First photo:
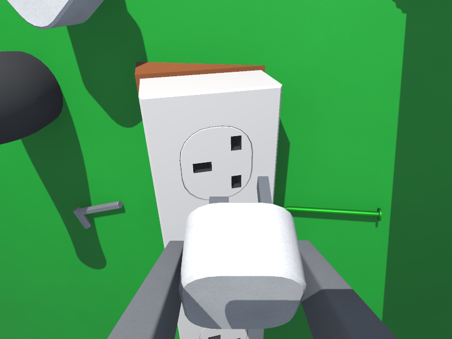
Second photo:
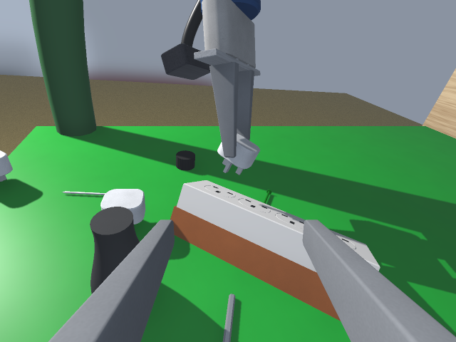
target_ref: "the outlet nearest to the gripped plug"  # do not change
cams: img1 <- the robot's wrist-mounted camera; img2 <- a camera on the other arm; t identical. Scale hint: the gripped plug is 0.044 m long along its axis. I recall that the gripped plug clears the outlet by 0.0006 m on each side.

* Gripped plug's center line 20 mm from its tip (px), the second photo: (234, 157)
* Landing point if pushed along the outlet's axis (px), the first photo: (222, 166)

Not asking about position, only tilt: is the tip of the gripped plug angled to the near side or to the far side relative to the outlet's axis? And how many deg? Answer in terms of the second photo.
16.5° to the far side

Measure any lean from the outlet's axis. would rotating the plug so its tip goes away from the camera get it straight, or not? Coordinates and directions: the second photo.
no
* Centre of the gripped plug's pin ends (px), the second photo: (227, 170)
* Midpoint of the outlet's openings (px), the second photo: (220, 191)

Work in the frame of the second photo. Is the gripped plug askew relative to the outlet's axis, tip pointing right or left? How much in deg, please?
9.4° left

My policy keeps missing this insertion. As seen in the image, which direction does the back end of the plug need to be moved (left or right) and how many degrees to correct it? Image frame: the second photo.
Left, 9.4 degrees
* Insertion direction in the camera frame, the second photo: [-0.30, 0.95, 0.12]
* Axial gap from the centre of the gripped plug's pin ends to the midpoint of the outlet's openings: 28 mm
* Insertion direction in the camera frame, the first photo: [-0.22, -0.50, 0.84]
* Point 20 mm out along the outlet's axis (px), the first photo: (226, 187)
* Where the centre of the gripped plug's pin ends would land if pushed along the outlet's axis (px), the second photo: (221, 191)
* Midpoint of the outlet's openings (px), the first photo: (217, 165)
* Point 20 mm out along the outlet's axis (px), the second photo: (224, 176)
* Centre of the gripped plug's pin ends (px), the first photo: (237, 198)

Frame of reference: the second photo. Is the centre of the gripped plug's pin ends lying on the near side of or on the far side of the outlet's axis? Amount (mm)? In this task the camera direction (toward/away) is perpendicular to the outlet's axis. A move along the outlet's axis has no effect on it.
2 mm to the far side

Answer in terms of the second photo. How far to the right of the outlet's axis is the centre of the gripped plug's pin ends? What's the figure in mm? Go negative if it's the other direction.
+2

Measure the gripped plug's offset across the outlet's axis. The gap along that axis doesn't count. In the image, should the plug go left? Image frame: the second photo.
Yes

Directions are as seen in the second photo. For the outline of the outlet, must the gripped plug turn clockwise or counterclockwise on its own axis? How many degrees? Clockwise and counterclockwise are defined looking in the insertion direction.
0.2° clockwise
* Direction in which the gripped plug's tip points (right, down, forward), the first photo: [0.00, -0.71, 0.70]
